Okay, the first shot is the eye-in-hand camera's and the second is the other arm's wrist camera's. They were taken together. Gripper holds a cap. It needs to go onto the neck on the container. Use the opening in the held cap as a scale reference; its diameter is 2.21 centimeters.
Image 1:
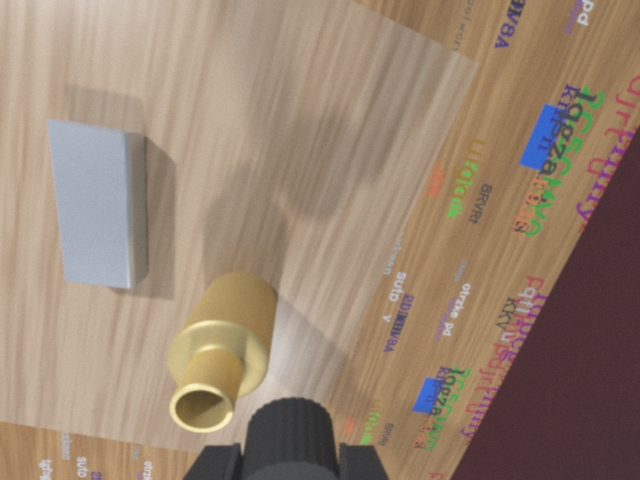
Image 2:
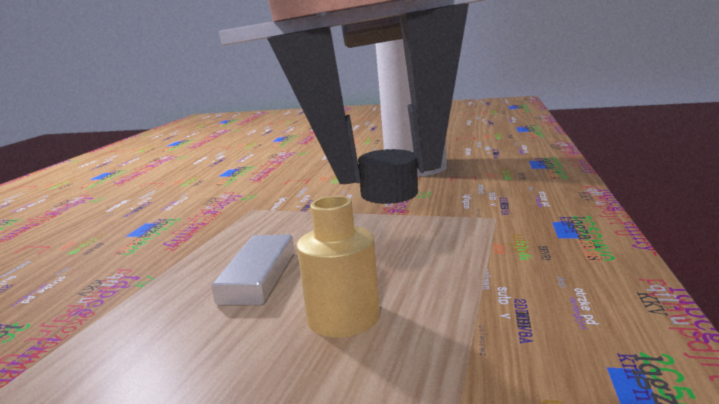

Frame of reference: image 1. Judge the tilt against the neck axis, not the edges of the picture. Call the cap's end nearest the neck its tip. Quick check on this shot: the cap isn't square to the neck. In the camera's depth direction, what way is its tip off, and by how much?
Toward the camera, 2.3°
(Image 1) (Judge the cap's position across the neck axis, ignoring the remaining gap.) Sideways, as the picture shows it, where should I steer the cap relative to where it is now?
Further left
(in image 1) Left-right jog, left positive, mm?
28.8 mm
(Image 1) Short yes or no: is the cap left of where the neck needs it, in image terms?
No
